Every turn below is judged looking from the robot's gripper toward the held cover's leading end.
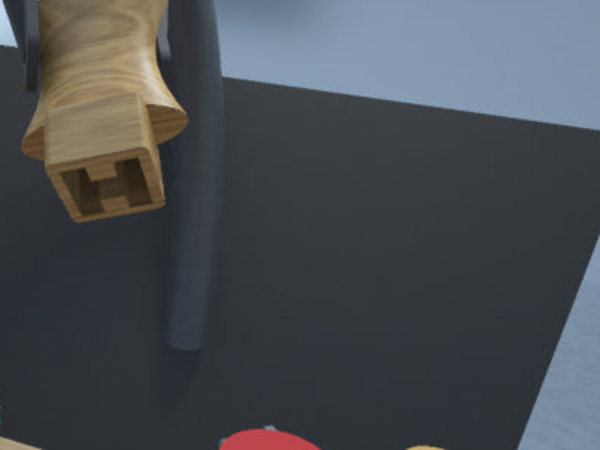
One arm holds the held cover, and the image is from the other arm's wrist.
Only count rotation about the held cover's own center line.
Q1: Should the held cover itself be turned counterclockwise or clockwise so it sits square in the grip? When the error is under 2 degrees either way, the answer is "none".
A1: Counterclockwise

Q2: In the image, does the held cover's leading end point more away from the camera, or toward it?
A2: Toward
